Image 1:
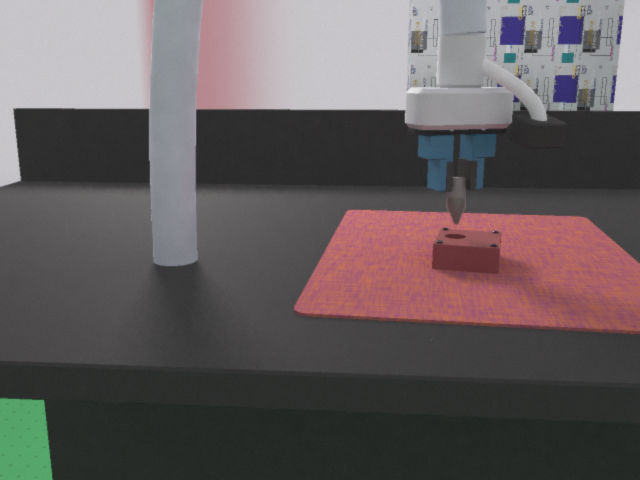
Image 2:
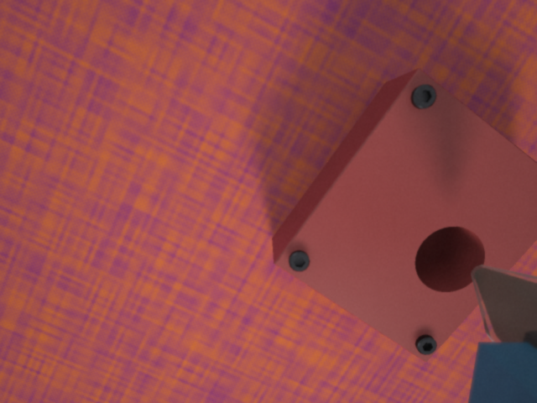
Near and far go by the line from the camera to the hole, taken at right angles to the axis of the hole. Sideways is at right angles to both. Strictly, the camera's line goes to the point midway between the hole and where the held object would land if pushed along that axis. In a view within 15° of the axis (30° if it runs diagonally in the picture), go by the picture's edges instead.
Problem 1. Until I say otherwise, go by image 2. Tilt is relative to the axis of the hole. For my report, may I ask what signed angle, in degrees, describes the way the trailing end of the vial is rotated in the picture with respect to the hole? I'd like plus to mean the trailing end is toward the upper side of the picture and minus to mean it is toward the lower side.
-7°
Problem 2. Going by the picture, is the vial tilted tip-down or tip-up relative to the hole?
tip-up
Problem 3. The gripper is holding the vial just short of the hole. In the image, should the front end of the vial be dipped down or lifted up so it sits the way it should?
down
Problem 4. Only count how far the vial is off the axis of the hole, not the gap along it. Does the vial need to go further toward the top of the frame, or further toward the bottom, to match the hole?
Further toward the bottom
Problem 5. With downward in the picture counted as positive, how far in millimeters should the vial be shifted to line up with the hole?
+1.7 mm
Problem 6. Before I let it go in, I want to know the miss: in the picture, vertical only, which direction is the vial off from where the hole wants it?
Up
